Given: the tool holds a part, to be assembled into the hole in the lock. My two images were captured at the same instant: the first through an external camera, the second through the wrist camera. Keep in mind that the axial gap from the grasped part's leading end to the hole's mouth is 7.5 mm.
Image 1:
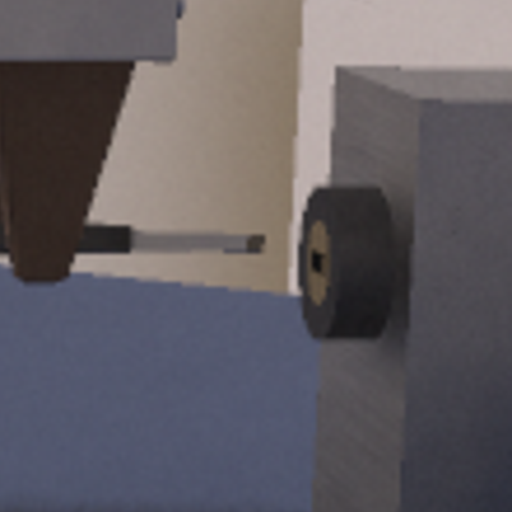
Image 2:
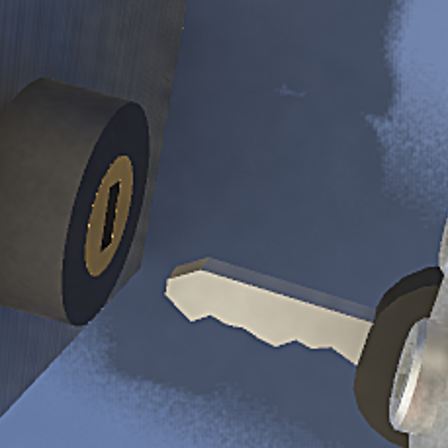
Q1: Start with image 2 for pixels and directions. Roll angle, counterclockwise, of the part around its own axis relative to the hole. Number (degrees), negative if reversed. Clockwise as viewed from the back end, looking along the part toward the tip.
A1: 11
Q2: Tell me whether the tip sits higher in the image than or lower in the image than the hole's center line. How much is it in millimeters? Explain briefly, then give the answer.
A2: Tip at [170, 280], hole at [110, 216]
Gap along the axis ≈ 7.5 mm
Pushed straight in, it lands at [96, 260]
Its miss has a component of 45.9 px down in the image
Scale that way ≈ 10.13 px/mm
Offset = 45.9 / 10.13 = 4.5 mm
So: lower, 4.5 mm
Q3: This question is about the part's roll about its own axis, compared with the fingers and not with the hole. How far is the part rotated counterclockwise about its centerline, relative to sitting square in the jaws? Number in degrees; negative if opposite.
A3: 11
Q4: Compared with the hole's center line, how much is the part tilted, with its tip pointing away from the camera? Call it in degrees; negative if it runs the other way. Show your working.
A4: If it were straight, the part would be seen about 79° from end-on
It's seen about 79° from end-on
Its back end leans 79 - 79 = 0°
So: 0
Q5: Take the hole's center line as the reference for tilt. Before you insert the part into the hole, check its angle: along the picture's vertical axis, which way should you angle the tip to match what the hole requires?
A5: Down
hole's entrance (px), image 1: [318, 262]
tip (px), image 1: [262, 244]
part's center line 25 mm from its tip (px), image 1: [94, 239]
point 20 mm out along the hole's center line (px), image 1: [185, 263]
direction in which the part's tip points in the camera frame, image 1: [0.94, 0.07, 0.34]
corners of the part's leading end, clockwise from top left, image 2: [176, 266], [173, 281], [165, 295], [167, 279]
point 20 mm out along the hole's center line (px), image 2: [305, 270]
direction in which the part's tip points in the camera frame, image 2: [-0.96, -0.30, 0.00]
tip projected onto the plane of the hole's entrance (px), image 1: [311, 244]
